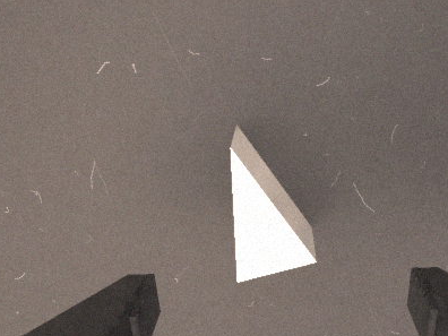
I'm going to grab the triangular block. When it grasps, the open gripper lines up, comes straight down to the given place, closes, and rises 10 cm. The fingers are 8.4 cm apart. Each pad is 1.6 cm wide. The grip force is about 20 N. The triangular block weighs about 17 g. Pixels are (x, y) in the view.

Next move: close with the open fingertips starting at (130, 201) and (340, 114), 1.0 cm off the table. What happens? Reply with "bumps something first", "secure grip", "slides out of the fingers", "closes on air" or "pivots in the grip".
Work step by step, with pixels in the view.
Way in: clear.
The fingers overlap it by 1.4 cm from their tips.
Width at the pads: 0.9 cm
Once gripped, the pads press on it about 15° from head-on.
Weight: about 17 g
Center of mass: (263, 217), 2.5 cm horizontally from the middle of where it's gripped
The pads can hold that.
Answer: secure grip
